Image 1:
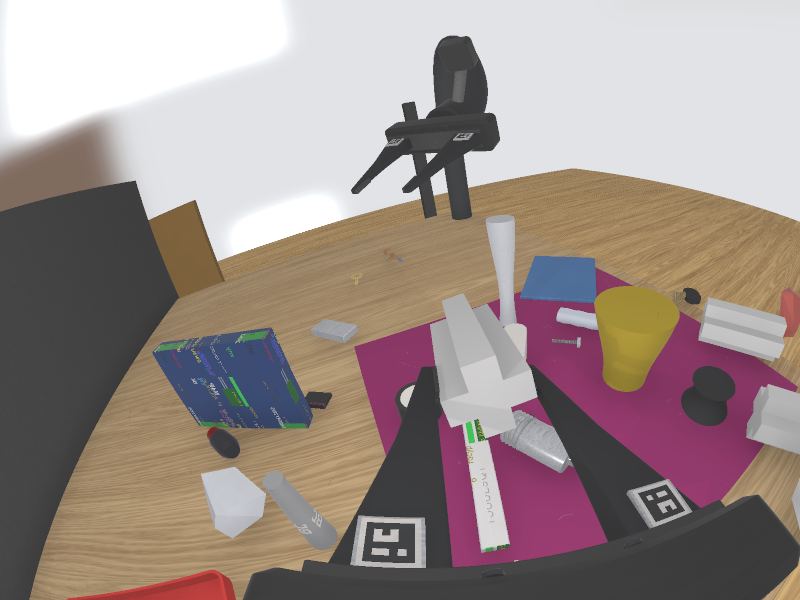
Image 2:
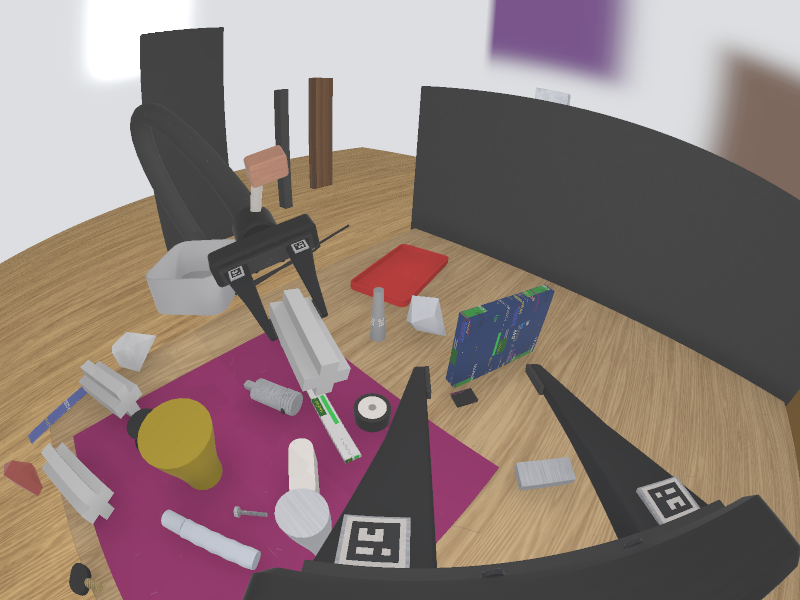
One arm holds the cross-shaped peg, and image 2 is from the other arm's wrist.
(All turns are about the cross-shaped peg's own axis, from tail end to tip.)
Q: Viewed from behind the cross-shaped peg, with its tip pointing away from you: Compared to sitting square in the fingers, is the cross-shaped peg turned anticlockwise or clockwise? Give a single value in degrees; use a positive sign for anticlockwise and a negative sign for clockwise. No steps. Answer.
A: 21
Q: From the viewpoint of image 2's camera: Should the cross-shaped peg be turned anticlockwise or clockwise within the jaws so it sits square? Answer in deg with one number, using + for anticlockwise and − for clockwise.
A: 21
